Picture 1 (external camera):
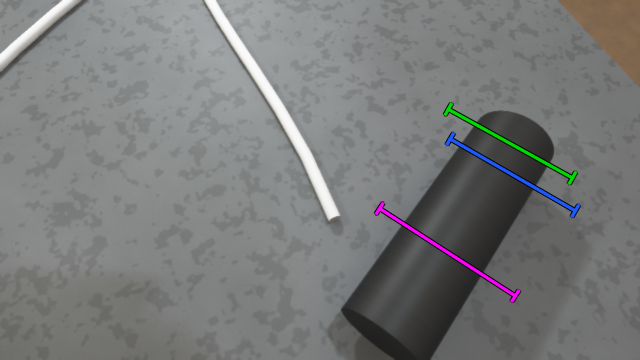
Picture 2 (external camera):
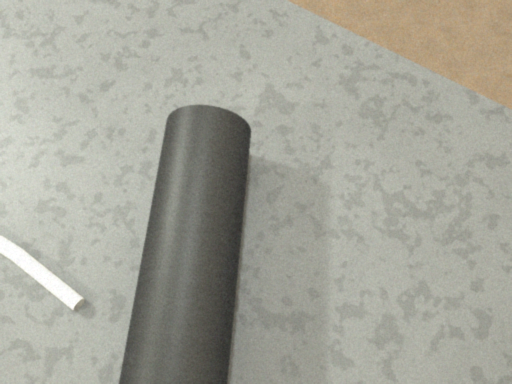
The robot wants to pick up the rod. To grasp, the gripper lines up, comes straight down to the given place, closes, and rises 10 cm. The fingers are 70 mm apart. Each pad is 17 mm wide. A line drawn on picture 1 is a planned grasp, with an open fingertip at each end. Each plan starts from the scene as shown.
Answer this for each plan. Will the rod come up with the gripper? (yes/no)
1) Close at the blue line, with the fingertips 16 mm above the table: yes
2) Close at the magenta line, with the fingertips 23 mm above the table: yes
